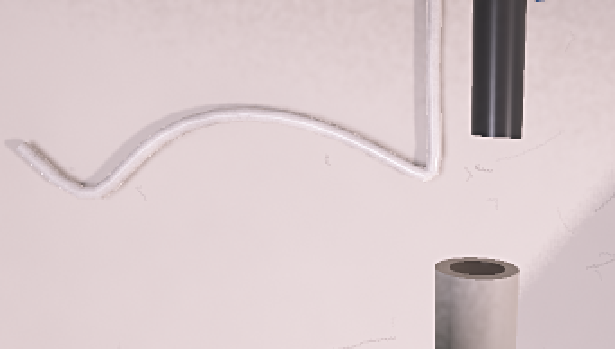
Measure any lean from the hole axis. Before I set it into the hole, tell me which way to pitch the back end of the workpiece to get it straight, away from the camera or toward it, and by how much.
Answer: Toward the camera by 4°
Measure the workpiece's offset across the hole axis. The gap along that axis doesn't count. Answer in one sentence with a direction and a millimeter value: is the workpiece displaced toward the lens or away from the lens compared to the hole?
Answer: It is displaced 2 mm away from the lens.
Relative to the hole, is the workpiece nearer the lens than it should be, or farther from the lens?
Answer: Farther
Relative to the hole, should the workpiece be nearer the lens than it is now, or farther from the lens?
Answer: Nearer
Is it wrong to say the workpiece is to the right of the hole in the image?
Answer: No
